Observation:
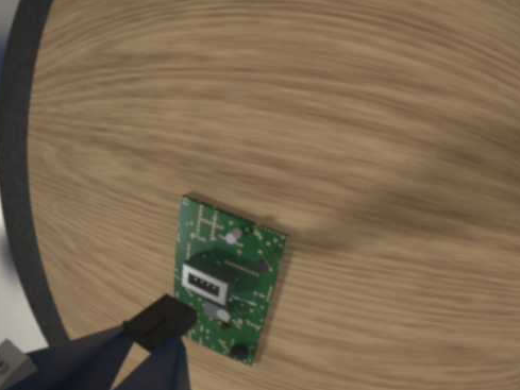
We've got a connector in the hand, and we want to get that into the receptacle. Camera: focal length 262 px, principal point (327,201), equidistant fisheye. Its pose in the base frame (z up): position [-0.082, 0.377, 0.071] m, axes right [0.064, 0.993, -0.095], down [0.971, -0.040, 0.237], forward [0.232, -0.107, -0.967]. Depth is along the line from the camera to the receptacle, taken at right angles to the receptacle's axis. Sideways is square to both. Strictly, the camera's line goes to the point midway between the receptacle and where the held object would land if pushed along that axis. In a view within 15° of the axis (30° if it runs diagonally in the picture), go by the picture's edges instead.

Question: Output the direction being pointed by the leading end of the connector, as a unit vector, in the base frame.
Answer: [0.03, 0.11, -0.99]
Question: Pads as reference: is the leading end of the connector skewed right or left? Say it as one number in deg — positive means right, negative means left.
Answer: +11
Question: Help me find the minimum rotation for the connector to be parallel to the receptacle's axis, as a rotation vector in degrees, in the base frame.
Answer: [-6, 2, 0]
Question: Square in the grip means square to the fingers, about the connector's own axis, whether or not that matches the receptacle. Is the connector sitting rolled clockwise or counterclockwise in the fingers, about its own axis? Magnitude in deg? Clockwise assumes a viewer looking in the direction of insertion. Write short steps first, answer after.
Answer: Across its leading end, its midline runs from (167,298) to (198,315)
Square in the fingers, that would run from (168,302) to (197,311)
So it's rolled about 13° clockwise
Final answer: clockwise, 13°
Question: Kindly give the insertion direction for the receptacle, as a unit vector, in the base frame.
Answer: [0.00, 0.00, -1.00]
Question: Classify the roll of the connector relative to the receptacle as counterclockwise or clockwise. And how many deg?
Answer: counterclockwise, 7°
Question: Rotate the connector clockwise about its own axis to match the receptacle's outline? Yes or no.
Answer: yes
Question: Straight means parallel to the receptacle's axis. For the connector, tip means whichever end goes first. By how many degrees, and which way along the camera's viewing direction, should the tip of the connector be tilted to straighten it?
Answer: 4° away from the camera
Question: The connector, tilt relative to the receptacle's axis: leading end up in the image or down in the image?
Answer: down
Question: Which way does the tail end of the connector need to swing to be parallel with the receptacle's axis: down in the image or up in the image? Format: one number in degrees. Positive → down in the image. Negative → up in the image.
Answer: +5
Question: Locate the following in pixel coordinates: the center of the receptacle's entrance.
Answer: (203,284)
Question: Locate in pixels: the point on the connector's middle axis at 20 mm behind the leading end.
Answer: (145,336)
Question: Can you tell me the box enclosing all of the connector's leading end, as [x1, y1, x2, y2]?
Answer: [166, 292, 198, 320]
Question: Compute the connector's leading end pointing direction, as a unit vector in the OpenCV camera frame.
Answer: [0.21, -0.21, 0.96]
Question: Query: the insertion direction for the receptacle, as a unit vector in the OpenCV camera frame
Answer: [0.09, -0.24, 0.97]
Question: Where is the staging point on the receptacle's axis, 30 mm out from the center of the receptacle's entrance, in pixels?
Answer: (162,328)
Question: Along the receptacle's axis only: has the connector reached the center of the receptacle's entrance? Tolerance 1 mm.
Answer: no
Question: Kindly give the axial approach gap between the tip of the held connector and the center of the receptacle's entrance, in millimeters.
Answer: 16.5 mm
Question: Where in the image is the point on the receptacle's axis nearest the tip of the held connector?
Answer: (182,306)
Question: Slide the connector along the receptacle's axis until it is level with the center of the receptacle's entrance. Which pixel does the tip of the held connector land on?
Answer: (203,284)
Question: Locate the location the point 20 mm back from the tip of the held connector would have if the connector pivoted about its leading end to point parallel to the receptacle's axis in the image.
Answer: (151,340)
